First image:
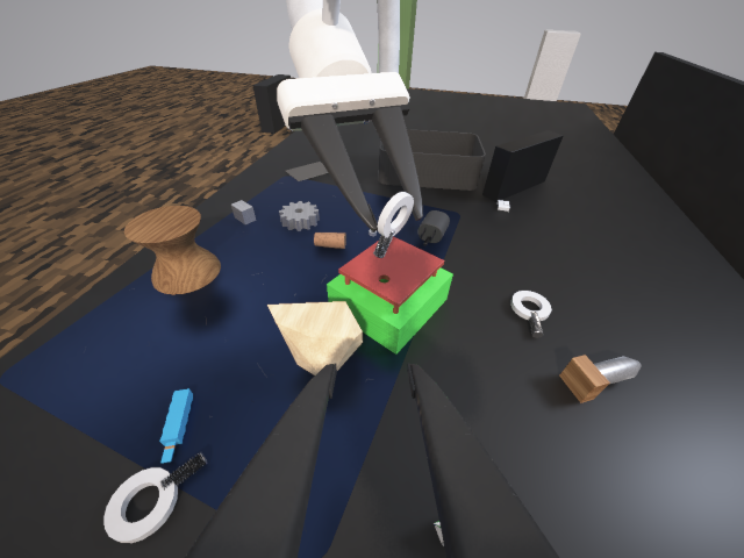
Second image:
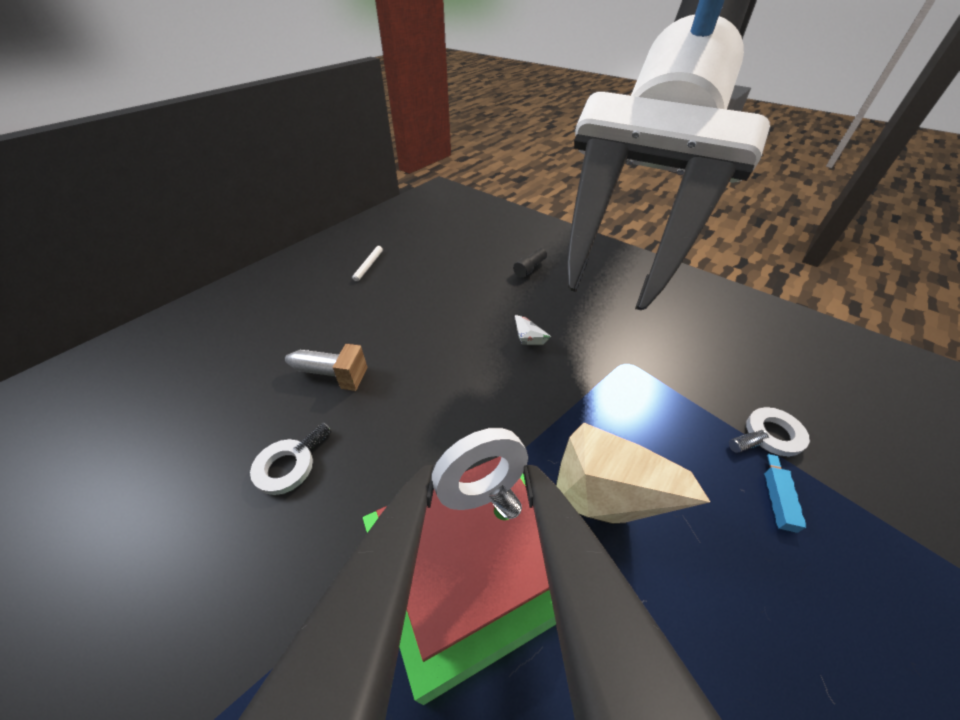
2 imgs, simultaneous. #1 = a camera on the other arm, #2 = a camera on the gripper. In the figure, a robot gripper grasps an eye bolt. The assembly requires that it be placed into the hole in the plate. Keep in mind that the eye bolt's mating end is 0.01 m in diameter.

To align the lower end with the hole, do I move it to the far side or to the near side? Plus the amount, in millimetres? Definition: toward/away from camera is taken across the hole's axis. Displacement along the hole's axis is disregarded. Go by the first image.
near side, 6 mm

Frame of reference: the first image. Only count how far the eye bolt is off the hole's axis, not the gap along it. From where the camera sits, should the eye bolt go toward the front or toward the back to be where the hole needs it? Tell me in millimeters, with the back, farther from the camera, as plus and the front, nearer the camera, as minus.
-6 mm

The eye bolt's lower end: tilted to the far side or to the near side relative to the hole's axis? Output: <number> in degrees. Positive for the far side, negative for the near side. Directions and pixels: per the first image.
-10

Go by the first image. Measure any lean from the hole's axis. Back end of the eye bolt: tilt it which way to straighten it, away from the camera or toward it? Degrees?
Toward the camera, 10°

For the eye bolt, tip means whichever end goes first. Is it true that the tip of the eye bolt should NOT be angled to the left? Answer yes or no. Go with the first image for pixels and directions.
yes

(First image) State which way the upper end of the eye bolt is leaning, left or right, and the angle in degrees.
Right, 19 degrees

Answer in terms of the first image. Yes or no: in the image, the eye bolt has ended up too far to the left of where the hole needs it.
Yes

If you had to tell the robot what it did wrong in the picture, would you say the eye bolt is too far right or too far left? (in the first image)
I'd say it's too far left.
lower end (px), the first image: (378, 255)
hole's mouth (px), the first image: (384, 278)
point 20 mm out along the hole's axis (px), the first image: (385, 261)
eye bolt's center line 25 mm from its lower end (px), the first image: (389, 230)
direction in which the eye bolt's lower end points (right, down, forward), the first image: [-0.35, 0.79, 0.51]
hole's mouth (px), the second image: (503, 510)
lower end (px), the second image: (511, 508)
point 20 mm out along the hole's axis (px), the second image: (505, 492)
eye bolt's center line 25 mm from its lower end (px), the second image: (492, 484)
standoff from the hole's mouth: 21 mm
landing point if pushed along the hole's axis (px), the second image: (509, 526)
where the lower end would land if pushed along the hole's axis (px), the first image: (377, 273)
